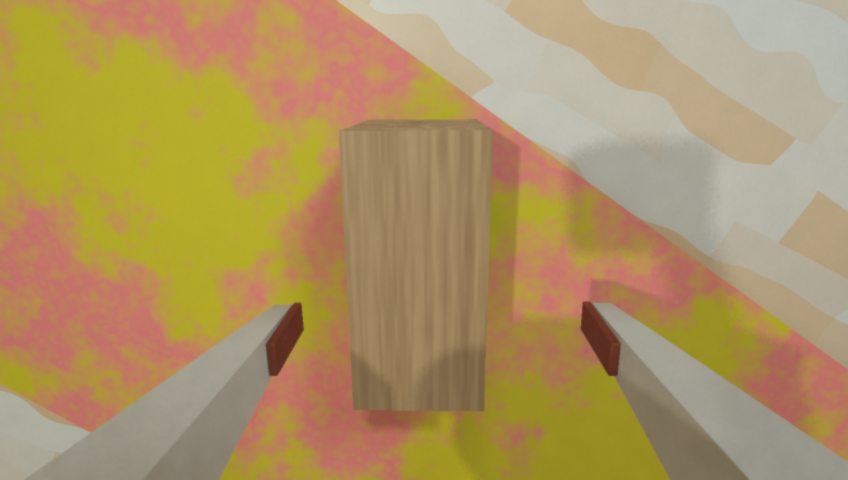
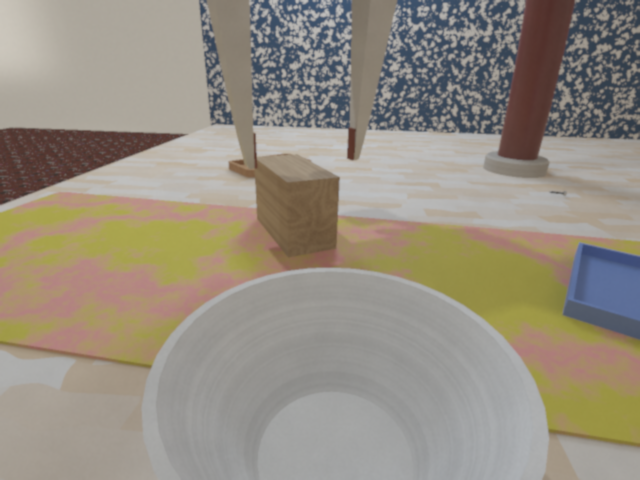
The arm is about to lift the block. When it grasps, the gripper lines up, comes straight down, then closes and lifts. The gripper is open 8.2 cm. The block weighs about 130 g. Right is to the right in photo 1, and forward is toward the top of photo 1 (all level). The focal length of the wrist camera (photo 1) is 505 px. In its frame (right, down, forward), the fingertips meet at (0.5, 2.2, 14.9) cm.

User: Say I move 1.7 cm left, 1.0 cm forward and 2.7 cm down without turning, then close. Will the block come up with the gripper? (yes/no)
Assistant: yes
